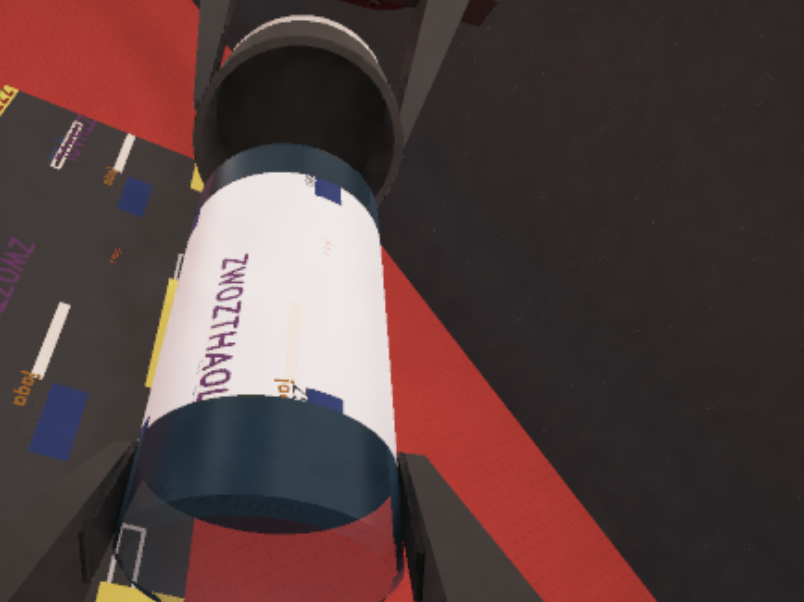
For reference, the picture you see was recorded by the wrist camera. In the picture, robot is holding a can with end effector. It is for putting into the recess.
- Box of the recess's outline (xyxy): [201, 46, 394, 234]
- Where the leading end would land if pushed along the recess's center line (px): (290, 189)
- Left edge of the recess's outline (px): (201, 136)
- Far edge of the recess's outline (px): (287, 234)
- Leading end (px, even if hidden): (287, 217)
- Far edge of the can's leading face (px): (280, 276)
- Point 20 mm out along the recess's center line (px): (294, 169)
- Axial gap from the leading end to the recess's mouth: 21.1 mm
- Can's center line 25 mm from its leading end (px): (281, 283)
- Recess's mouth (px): (296, 146)

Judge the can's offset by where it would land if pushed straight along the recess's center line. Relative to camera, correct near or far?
Near

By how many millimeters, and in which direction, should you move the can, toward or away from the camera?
12.5 mm toward the camera
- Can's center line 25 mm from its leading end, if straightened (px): (282, 259)

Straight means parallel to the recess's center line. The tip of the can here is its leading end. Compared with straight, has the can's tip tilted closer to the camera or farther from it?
Closer to the camera.

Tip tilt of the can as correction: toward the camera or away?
As correction, the tip should be tilted 15° away from the camera.
